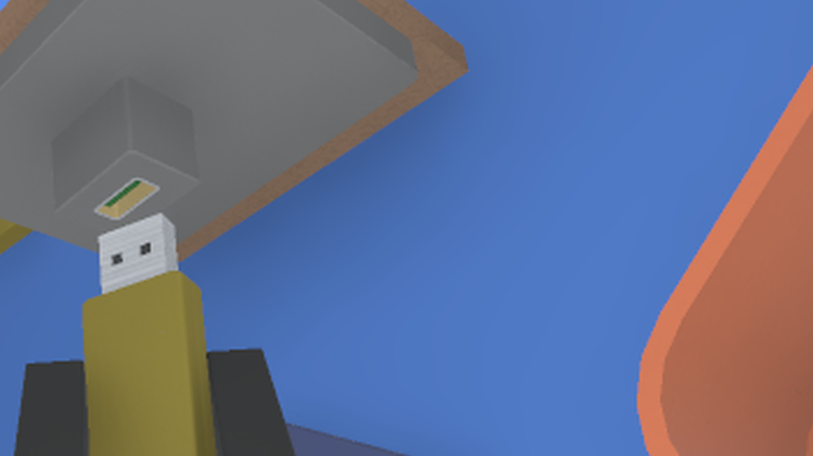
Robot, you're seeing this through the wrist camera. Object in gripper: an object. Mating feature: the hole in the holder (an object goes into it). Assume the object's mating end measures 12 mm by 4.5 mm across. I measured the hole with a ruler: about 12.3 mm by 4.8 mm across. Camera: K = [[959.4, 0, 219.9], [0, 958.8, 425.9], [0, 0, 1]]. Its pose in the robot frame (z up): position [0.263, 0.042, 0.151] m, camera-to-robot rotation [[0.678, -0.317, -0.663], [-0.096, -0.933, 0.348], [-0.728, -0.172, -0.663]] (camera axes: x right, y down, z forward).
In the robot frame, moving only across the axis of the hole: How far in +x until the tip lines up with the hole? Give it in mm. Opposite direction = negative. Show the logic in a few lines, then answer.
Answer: Move right ≈ -1.3 mm, along [0.65, 0.00, -0.76]
Move away from the camera ≈ 17.7 mm, along [-0.76, 0.00, -0.65]
x: -1.3 × 0.65 + 17.7 × -0.76 = -14.3 mm
Final answer: -14.3
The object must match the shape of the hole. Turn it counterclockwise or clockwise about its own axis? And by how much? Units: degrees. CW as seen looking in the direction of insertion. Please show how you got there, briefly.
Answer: Across its tip, its midline runs from [105, 241] to [168, 218]
Matched to the hole, that would run from [114, 246] to [159, 212]
So it's rolled about 20° clockwise
Final answer: 20° counterclockwise
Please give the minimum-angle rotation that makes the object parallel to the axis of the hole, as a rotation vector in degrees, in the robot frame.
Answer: [0, 0, 0]
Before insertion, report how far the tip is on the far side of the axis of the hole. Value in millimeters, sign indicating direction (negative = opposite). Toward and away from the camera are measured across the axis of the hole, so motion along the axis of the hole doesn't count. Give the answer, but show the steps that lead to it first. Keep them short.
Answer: Tip at [136, 229], hole at [126, 199]
Gap along the axis ≈ 17.9 mm
Pushed straight in, it lands at [129, 139]
Its miss has a component of 60.0 px toward the camera
Scale that way ≈ 3.38 px/mm
Offset = 60.0 / 3.38 = 17.8 mm
Final answer: -17.8
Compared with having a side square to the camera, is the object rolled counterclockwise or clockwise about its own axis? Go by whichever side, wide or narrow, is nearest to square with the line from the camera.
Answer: counterclockwise
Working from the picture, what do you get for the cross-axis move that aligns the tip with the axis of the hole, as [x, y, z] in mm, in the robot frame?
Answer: [-14.4, 0.0, -10.5]
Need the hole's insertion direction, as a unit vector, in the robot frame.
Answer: [0.00, 1.00, 0.00]
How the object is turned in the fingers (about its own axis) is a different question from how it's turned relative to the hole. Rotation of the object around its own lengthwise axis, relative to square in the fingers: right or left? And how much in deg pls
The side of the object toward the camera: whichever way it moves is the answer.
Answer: 30° left
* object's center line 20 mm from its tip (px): [144, 339]
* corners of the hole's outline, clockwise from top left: [96, 210], [136, 179], [156, 188], [116, 218]
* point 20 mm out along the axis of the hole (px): [133, 293]
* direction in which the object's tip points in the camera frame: [-0.09, -0.93, 0.35]
